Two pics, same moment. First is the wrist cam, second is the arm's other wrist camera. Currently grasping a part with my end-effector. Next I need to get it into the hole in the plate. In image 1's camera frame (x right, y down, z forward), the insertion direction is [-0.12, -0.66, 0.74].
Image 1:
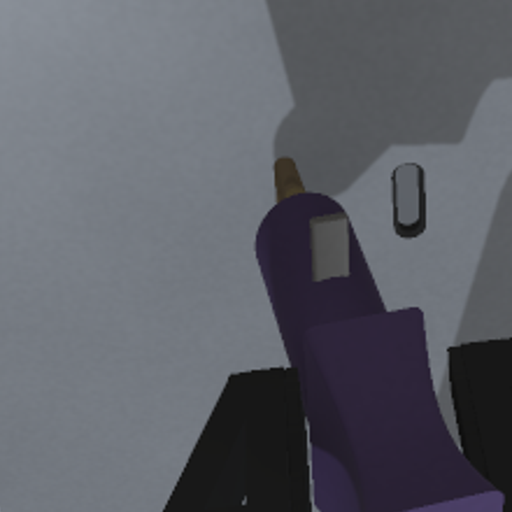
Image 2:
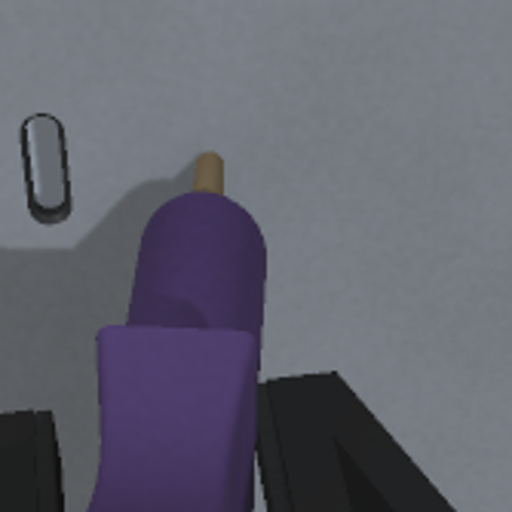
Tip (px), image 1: (285, 190)
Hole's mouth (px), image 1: (409, 201)
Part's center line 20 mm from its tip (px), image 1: (338, 338)
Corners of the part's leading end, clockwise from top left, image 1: (272, 157), (293, 153), (297, 221), (277, 225)
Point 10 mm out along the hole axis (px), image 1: (423, 272)
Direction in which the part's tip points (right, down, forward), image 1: [-0.28, -0.64, 0.72]
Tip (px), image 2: (210, 197)
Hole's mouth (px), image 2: (46, 170)
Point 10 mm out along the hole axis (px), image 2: (48, 251)
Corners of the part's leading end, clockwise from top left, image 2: (196, 149), (224, 150), (223, 243), (196, 242)
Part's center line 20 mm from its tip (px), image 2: (188, 376)
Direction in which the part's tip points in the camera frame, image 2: [0.08, -0.59, 0.81]
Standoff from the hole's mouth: 0.3 mm
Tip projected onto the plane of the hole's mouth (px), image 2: (209, 194)
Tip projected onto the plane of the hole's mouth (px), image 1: (285, 188)
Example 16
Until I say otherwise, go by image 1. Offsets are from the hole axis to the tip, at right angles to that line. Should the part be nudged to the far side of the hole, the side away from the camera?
Yes
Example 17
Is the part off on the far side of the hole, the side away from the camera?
No
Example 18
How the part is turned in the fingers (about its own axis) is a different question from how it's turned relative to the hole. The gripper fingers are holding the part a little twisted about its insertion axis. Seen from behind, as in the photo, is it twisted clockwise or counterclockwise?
Clockwise
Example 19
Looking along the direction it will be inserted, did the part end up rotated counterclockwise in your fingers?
No
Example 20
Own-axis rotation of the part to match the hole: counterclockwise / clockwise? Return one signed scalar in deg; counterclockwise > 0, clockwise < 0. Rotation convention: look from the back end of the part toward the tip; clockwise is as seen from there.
2
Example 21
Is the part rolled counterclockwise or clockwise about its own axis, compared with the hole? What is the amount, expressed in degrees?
2° clockwise
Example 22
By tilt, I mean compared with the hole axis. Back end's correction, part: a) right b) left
b
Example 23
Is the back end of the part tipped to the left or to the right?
right
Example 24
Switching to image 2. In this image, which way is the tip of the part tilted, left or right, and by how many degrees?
Right, 9 degrees
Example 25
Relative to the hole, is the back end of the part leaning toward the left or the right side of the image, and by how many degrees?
Toward the left side, 9 degrees
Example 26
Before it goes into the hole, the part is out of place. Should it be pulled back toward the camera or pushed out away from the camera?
Pulled back
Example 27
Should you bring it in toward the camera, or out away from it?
In toward the camera
